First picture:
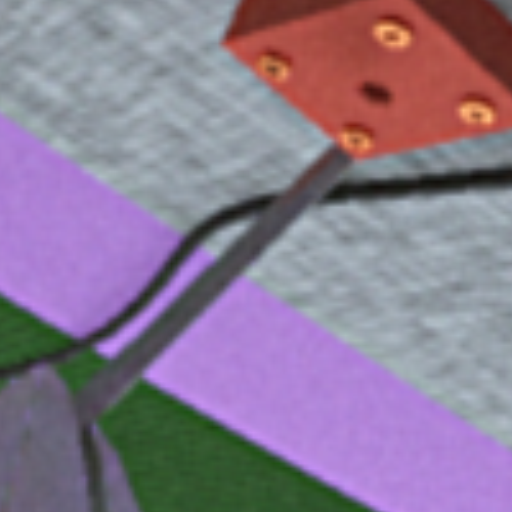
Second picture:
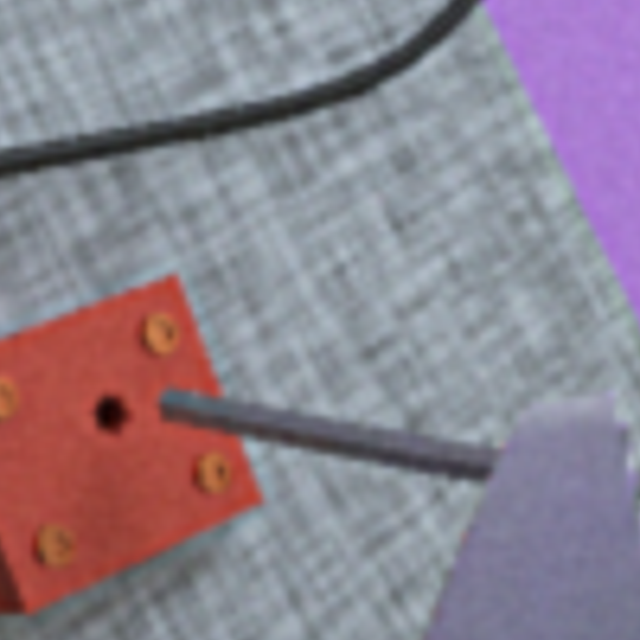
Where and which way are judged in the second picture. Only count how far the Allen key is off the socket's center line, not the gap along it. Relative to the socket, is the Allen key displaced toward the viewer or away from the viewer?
Away from the viewer
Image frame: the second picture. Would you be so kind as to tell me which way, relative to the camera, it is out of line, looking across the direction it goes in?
Away from the camera
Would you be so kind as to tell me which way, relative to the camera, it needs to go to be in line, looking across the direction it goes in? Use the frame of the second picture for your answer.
Toward the camera
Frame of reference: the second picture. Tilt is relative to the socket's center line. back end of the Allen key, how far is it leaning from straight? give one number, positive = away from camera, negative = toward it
+12°
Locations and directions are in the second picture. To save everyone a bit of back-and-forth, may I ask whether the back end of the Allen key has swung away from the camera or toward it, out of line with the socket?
Away
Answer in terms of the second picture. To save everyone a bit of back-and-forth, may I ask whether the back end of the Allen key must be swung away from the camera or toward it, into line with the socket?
Toward
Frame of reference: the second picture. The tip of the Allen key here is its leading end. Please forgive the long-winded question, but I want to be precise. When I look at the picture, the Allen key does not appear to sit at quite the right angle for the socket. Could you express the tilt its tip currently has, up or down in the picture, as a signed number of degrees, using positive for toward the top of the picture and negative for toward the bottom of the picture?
+17°
